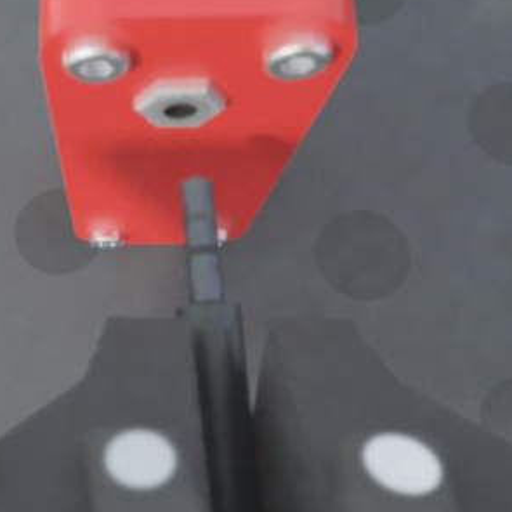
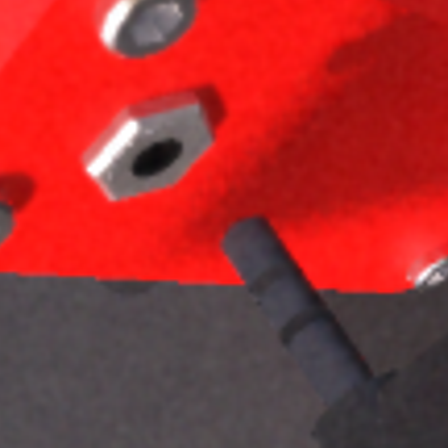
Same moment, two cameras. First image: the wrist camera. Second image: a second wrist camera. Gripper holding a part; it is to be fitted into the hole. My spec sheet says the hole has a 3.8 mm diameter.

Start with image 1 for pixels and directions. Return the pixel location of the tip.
(195, 179)
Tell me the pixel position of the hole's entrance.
(180, 111)
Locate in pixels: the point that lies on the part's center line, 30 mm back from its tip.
(222, 472)
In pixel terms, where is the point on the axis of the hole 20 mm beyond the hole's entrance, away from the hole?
(184, 294)
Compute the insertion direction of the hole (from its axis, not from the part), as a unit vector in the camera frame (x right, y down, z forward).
[0.02, -0.97, 0.24]
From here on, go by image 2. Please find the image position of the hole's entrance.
(156, 157)
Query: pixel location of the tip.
(240, 228)
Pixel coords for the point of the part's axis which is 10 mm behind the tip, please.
(323, 351)
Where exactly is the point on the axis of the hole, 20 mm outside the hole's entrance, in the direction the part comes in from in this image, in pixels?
(305, 415)
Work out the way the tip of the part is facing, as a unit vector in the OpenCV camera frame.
[-0.49, -0.76, 0.43]
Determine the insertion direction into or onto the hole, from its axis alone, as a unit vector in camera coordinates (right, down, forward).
[-0.46, -0.79, 0.40]
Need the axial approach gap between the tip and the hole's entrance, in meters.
0.0071 m
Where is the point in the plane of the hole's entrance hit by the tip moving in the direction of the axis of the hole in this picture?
(190, 144)
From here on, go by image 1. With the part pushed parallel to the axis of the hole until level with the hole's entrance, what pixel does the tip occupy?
(194, 118)
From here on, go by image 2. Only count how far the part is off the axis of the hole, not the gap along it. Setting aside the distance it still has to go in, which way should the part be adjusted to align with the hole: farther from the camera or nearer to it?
Nearer
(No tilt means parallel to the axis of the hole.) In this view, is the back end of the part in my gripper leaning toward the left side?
No
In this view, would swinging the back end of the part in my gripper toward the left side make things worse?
No
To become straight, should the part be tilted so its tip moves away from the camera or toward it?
It should be tilted so its tip moves toward the camera.
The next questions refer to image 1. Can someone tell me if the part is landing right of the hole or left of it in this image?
It's landing right of it.
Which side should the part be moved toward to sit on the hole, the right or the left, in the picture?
left
